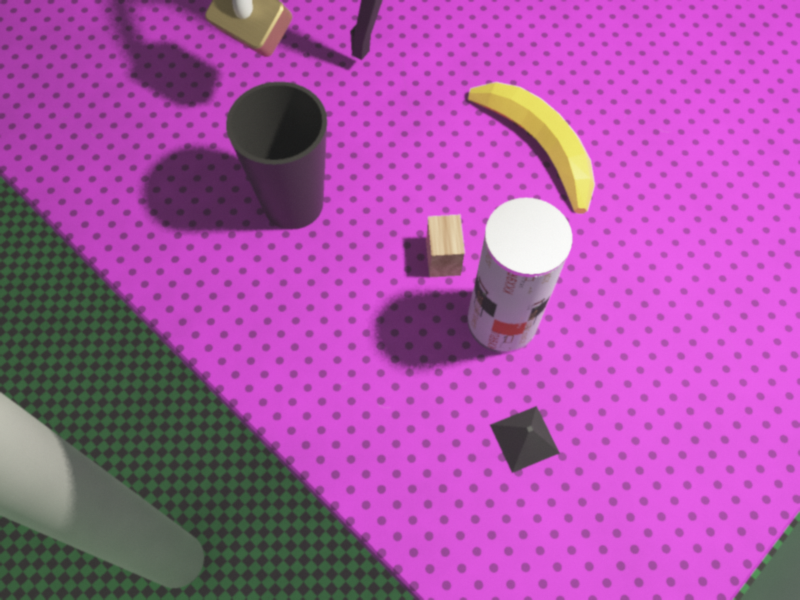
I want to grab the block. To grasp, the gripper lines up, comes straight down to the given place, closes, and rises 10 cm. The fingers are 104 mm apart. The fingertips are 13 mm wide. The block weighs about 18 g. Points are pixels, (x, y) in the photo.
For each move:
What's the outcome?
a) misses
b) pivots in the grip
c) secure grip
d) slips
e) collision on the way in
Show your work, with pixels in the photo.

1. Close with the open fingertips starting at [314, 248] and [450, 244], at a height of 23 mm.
Way in: a finger hits the block at [455, 242].
Answer: e
